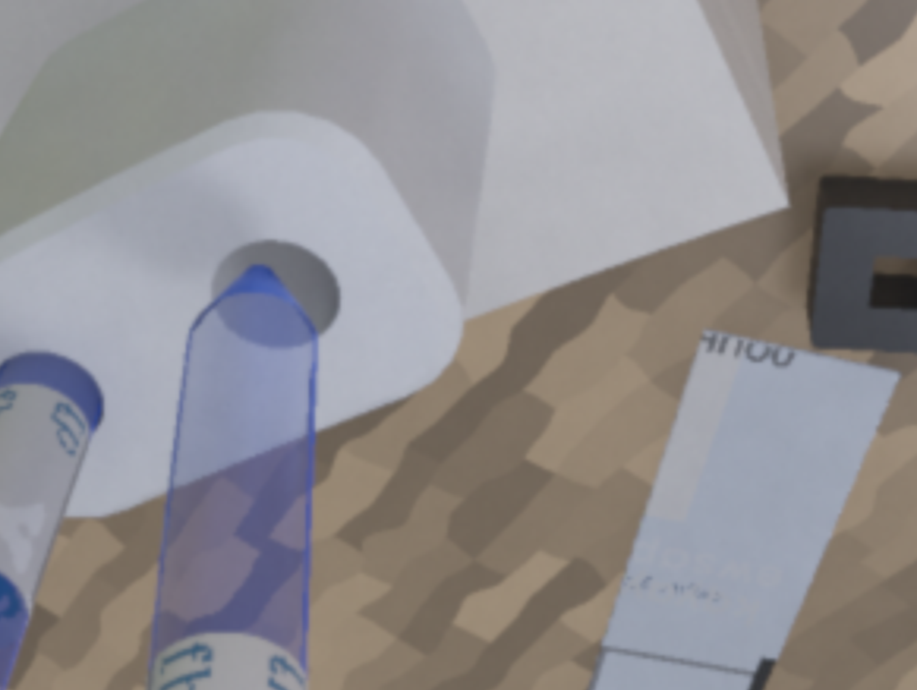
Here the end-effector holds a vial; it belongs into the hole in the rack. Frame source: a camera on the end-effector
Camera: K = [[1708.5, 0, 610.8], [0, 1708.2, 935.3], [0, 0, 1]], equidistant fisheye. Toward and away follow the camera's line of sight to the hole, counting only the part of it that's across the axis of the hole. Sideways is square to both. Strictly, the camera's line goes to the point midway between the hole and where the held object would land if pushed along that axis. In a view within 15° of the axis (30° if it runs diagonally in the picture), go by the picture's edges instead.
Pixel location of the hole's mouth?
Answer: (275, 295)

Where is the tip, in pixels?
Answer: (259, 276)

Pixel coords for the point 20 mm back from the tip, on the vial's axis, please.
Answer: (246, 415)

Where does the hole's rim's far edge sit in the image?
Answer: (260, 345)

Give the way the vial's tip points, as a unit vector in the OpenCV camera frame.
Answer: [-0.09, -0.84, 0.53]

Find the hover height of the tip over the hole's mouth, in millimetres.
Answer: 2.1

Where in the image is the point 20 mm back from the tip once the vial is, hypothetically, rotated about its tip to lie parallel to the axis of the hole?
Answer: (220, 405)

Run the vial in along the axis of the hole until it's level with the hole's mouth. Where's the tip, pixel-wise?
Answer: (262, 265)

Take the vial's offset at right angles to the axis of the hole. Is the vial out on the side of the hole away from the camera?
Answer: No

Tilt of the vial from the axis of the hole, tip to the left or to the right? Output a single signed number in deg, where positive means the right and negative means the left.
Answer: -7

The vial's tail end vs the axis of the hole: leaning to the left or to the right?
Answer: right

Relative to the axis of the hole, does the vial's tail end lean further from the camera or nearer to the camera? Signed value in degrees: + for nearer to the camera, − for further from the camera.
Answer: -1

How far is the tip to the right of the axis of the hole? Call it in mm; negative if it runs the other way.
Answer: -2.0

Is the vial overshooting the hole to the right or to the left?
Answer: left
